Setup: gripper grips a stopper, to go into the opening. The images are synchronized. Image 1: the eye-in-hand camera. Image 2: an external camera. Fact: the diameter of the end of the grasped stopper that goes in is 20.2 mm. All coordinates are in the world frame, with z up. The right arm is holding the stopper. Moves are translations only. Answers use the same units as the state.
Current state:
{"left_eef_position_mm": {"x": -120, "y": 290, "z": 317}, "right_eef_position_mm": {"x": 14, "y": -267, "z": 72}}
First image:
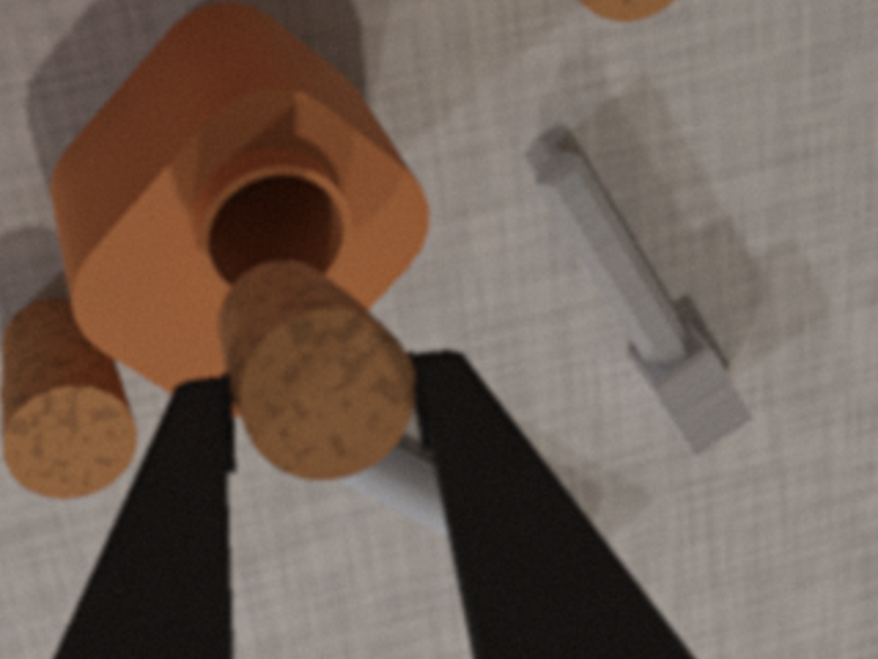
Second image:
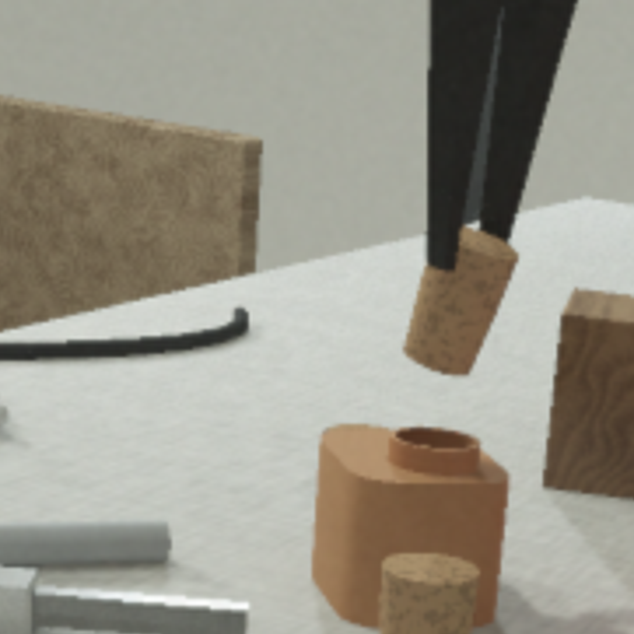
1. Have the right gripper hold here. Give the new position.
{"x": 14, "y": -267, "z": 72}
